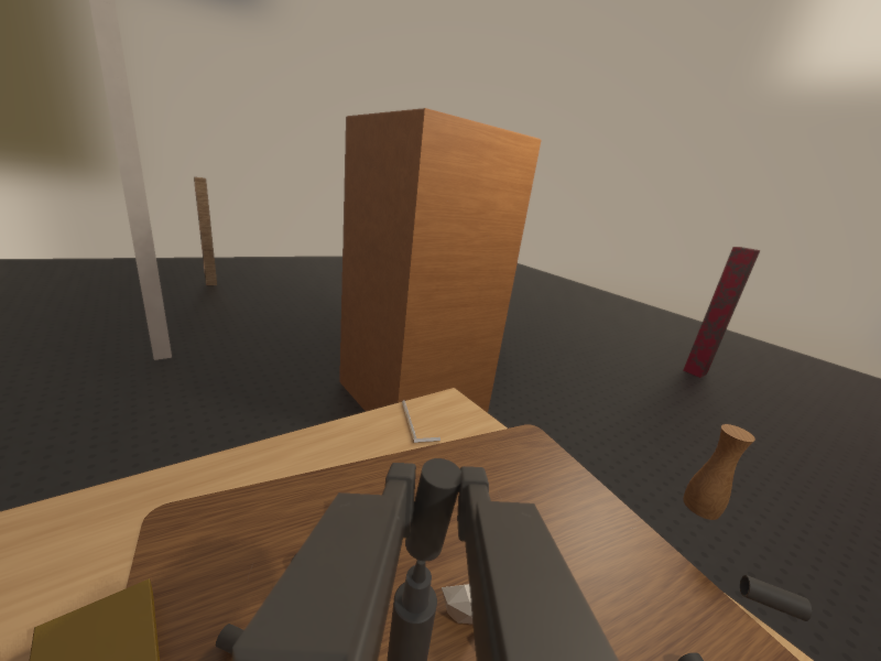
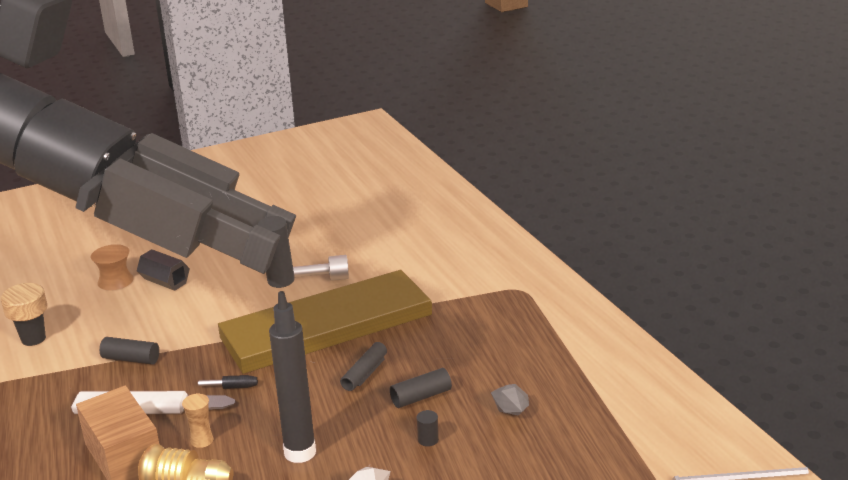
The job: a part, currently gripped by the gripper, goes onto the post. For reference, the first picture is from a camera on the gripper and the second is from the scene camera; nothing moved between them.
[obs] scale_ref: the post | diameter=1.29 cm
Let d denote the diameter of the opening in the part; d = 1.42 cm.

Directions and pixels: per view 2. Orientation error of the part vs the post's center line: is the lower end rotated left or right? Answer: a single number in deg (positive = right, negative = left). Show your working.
Lower end at [281, 280]
30 mm back along its center line: [274, 239]
If it were straight, that would be at [276, 236]
The difference has a component of 1.9 px left
At about 1.71 px/mm, that's 1.9 / 1.71 = 1.1 mm
Its top leans asin(1.1 / 30) = 2° that way, so its lower end points right
Answer: 2
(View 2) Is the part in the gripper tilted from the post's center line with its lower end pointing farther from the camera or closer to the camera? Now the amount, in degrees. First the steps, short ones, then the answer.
If it were straight, the part would be seen about 59° from end-on
It's seen about 55° from end-on
Its top leans 59 - 55 = 4° closer to the camera, so its lower end points farther from the camera
Answer: 4° farther
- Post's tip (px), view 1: [421, 560]
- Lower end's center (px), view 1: [423, 544]
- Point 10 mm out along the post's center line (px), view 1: [423, 544]
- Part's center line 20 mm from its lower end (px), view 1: [432, 511]
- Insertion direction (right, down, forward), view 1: [-0.12, 0.92, 0.38]
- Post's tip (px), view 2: [281, 292]
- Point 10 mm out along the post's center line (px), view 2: [279, 278]
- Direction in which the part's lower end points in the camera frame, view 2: [0.06, 0.83, 0.56]
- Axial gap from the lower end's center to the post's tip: 9.2 mm
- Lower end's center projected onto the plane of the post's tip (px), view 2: [282, 292]
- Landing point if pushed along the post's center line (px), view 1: [421, 558]
